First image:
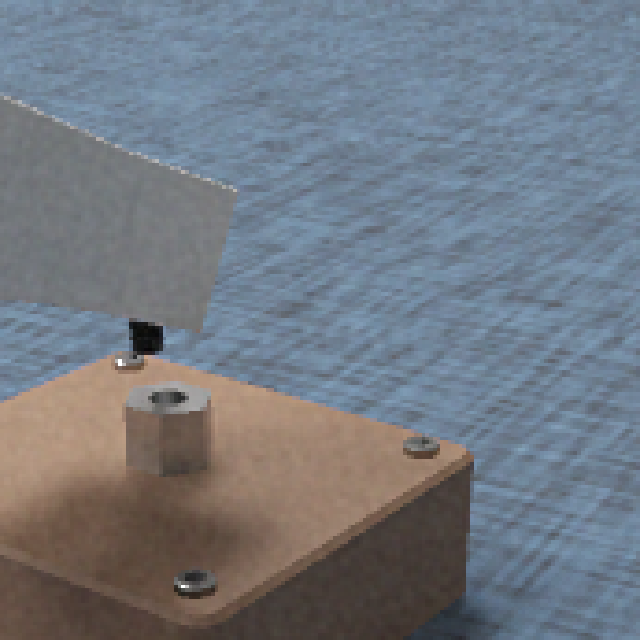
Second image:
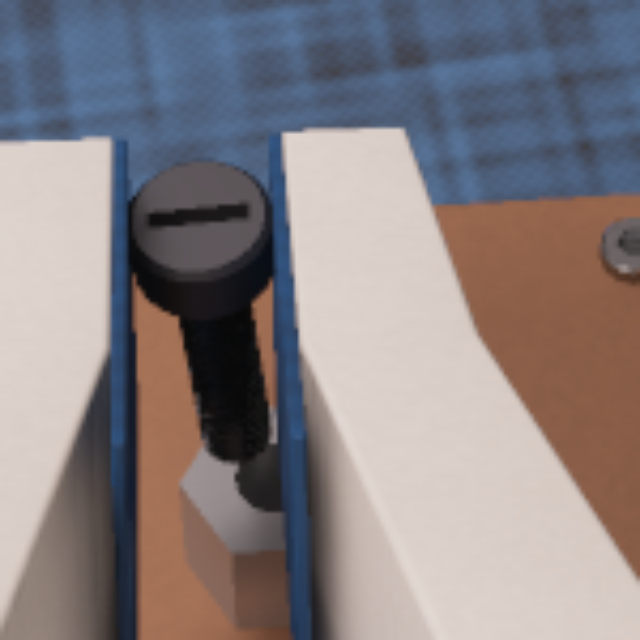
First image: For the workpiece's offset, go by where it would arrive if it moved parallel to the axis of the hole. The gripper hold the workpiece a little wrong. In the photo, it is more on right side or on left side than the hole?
Left side
